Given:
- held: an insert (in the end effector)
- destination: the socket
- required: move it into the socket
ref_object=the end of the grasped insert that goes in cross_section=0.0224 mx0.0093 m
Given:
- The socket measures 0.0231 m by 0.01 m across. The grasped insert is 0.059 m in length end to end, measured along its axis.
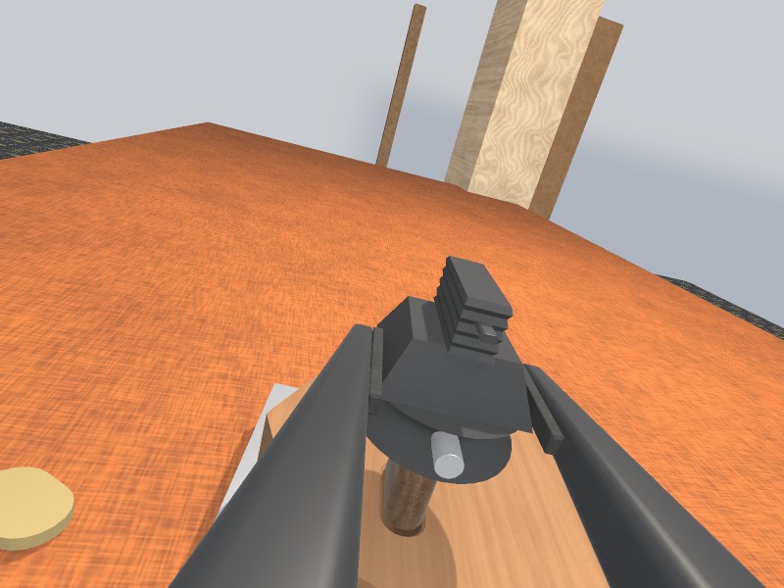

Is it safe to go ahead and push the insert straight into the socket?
Yes. It's lined up and straight, so guide it straight in.

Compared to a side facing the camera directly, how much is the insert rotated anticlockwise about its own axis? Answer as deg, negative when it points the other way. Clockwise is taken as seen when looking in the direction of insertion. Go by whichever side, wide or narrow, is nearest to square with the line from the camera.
15

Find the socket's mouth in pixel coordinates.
(401, 495)

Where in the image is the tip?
(401, 494)

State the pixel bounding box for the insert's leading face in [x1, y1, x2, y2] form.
[384, 465, 420, 530]

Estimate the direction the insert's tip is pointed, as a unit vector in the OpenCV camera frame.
[-0.25, 0.91, 0.34]

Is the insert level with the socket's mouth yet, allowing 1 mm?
yes

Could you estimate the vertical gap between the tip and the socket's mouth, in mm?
0.1 mm

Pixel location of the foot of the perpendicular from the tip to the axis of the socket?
(401, 494)

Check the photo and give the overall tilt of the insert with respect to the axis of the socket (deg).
0°
